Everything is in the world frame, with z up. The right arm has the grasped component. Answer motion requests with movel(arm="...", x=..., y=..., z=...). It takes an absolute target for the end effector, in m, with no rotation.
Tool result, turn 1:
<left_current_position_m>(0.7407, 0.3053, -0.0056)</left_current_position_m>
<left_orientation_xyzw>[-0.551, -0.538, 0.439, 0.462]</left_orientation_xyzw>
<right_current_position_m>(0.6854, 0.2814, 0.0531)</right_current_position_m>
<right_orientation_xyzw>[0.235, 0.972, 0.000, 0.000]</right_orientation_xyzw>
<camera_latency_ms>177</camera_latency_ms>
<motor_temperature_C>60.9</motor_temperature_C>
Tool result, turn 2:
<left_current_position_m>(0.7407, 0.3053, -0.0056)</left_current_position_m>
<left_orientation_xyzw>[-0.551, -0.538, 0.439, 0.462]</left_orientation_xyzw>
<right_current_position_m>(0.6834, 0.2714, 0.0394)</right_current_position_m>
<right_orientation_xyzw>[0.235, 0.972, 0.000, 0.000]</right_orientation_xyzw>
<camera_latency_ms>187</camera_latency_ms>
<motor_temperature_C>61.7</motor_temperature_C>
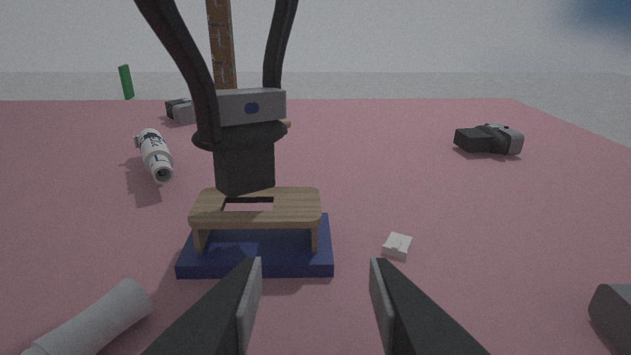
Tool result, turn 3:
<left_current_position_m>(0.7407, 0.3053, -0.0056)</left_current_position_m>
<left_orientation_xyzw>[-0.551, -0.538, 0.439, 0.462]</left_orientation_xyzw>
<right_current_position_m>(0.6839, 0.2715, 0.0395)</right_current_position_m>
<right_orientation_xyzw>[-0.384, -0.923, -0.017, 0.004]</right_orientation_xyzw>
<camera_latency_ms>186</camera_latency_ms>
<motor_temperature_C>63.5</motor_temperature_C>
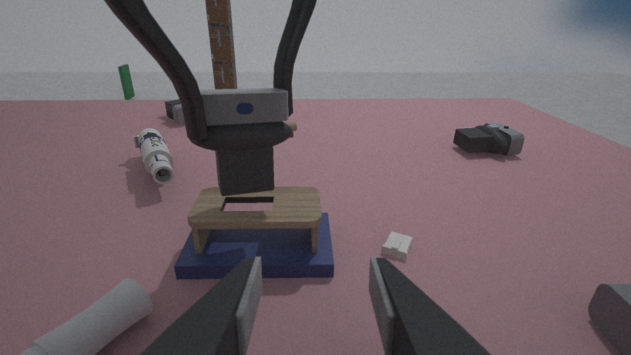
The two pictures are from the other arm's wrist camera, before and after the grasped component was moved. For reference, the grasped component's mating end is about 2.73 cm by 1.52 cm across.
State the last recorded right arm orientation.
[-0.384, -0.923, -0.017, 0.004]
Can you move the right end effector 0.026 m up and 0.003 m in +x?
movel(arm="right", x=0.6869, y=0.2715, z=0.0655)
